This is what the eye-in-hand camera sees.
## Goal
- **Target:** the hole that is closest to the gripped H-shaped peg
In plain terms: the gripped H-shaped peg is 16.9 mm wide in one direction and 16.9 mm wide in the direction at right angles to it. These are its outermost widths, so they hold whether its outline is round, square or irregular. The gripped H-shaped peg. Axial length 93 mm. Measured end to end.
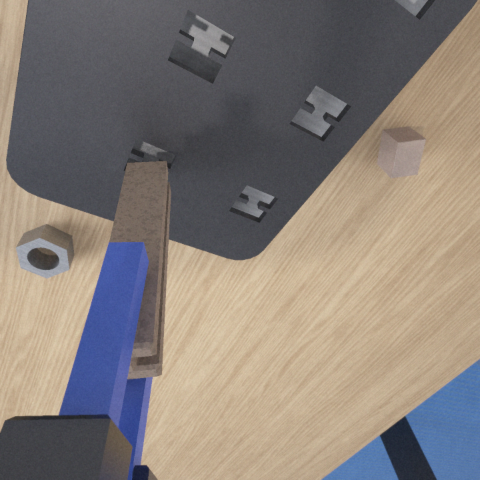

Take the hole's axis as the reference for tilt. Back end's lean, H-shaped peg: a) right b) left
a

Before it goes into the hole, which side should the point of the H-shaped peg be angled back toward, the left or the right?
It should be angled back toward the right.

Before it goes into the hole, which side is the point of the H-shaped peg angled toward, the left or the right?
It's angled toward the left.

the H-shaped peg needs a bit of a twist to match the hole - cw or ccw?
cw

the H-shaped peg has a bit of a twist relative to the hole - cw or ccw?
ccw

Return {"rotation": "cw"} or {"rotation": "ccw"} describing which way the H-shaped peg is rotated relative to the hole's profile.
{"rotation": "ccw"}

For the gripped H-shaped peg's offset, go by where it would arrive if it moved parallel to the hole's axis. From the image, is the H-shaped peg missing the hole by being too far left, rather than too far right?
No

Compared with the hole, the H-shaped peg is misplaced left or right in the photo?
Right

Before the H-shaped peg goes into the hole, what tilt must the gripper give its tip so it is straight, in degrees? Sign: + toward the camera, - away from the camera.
+4°
